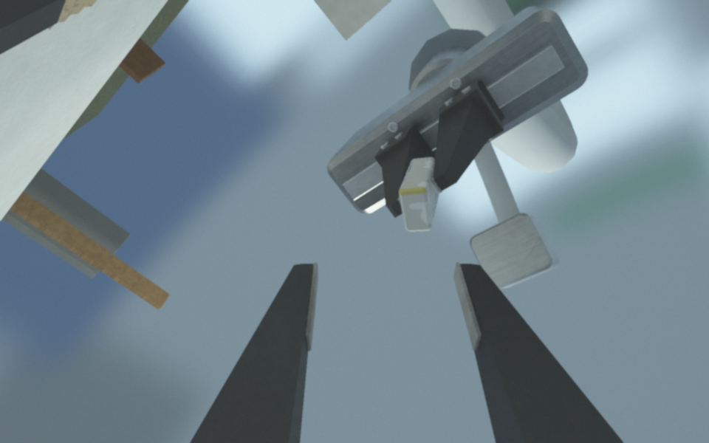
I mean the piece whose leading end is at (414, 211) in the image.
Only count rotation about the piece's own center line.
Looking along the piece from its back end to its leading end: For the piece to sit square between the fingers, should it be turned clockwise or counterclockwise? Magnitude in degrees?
Clockwise, 27°
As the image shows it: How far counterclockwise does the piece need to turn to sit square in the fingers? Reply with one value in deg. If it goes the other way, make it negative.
27
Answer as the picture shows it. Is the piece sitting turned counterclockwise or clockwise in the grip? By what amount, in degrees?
Clockwise, 27°
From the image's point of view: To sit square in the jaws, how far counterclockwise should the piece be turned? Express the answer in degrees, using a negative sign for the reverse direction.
27
